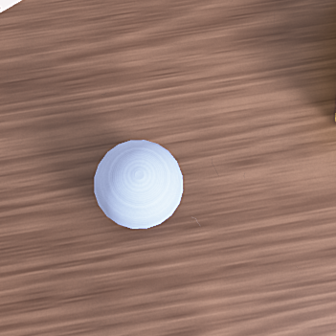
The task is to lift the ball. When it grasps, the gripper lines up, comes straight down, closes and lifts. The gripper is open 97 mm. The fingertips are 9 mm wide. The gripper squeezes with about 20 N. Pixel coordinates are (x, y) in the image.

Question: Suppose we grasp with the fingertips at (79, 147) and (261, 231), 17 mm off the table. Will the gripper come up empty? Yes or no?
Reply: No
